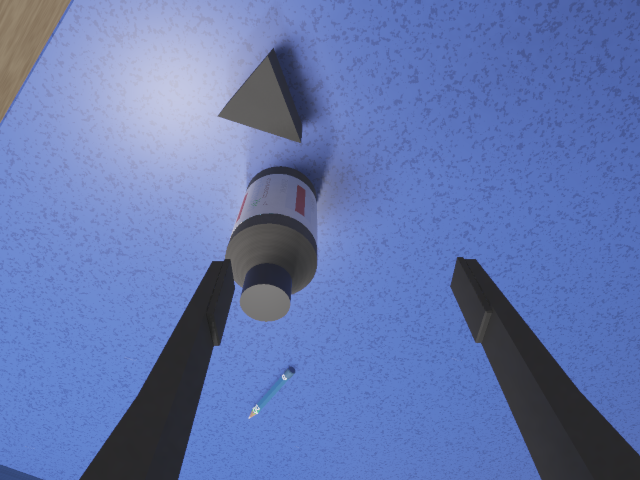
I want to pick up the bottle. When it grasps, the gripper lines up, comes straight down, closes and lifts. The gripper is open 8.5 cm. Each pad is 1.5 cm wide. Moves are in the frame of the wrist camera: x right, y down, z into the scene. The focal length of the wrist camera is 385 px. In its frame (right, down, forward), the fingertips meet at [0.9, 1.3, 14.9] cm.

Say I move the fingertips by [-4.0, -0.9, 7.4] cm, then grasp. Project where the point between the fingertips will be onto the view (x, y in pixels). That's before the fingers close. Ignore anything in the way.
[266, 246]

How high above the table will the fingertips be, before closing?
9.9 cm

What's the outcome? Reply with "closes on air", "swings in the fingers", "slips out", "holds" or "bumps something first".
slips out
